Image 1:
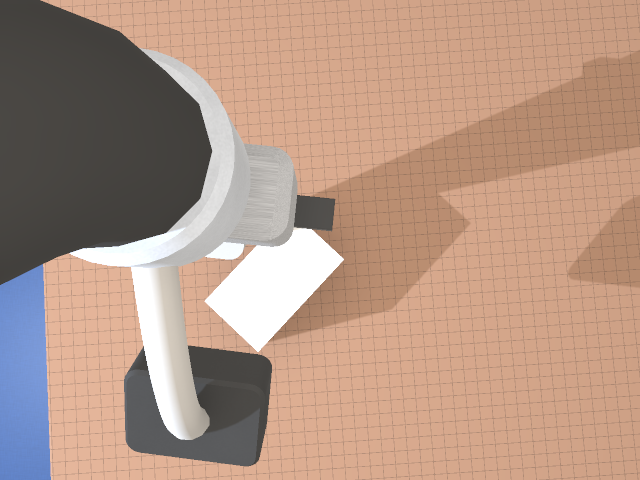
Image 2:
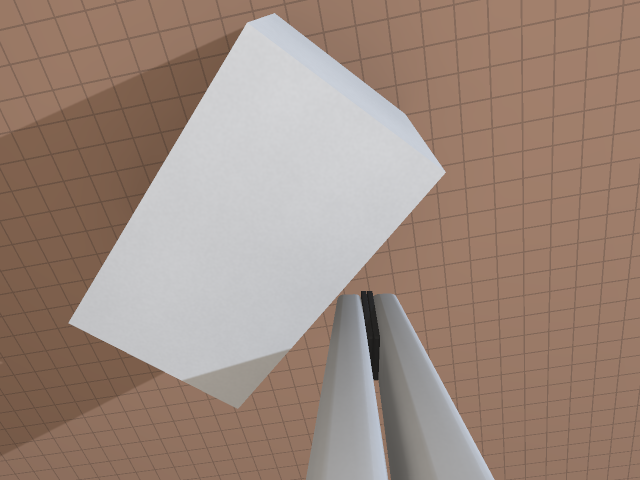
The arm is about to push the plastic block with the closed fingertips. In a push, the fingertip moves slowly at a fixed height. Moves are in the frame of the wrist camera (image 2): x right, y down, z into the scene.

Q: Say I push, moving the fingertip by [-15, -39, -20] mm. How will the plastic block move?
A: It slides, and turns counterclockwise by about 35° (seen from above).

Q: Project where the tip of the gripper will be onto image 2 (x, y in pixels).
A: [309, 151]

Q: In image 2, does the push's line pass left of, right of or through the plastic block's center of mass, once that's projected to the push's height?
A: Right of it

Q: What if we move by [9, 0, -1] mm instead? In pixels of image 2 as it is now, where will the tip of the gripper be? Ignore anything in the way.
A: [399, 311]

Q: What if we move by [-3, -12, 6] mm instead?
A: [352, 265]

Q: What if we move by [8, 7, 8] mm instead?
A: [390, 331]

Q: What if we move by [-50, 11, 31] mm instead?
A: [208, 328]
